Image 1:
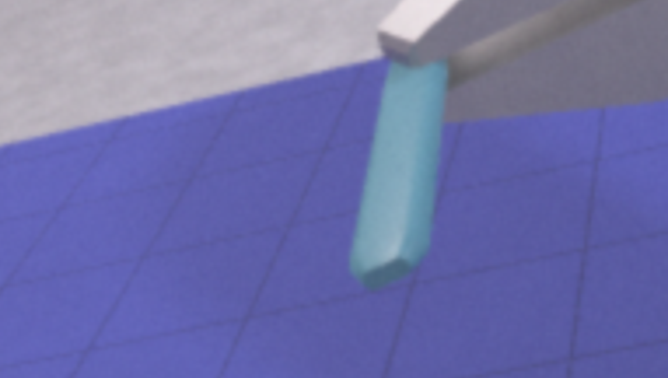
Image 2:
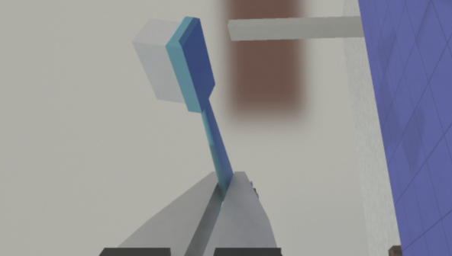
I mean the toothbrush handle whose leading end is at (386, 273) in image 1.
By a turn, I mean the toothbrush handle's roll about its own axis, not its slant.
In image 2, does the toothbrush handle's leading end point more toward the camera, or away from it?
Away
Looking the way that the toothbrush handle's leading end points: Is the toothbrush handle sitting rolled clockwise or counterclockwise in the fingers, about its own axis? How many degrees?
10° clockwise
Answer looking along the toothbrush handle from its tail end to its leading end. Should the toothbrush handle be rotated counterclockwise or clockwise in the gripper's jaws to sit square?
Counterclockwise
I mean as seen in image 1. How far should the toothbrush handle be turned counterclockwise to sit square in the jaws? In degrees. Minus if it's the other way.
-10
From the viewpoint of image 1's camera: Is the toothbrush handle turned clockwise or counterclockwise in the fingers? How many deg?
10° counterclockwise
